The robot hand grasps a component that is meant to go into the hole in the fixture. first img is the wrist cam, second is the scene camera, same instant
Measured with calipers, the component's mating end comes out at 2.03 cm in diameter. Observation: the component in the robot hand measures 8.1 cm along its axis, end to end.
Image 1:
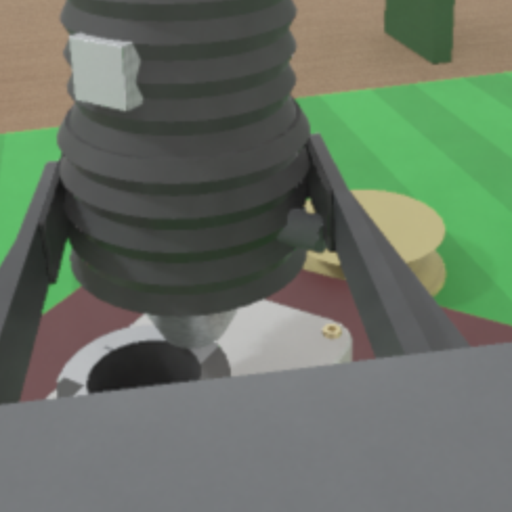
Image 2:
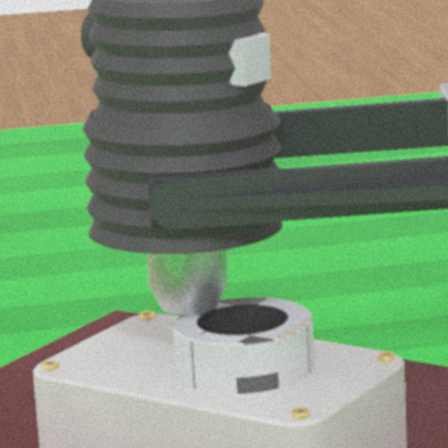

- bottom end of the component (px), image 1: [193, 327]
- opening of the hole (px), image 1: [144, 375]
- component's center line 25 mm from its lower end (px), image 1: [189, 227]
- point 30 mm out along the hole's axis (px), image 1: [129, 246]
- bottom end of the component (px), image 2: [189, 306]
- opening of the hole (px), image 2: [242, 319]
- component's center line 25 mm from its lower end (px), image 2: [185, 211]
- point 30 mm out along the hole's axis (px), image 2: [236, 205]
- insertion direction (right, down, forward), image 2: [0.02, 0.97, 0.26]
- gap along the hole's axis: 0.9 mm
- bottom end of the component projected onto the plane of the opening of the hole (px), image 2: [189, 309]
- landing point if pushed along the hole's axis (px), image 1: [193, 331]
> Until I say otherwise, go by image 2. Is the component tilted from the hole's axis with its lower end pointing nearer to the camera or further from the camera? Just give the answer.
nearer
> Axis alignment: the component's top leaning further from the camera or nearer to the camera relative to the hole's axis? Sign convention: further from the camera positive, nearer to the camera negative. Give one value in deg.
2
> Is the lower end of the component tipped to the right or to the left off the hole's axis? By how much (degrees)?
1° left
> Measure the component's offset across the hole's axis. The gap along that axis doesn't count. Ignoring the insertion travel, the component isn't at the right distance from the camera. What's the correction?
Bring it closer to the camera.
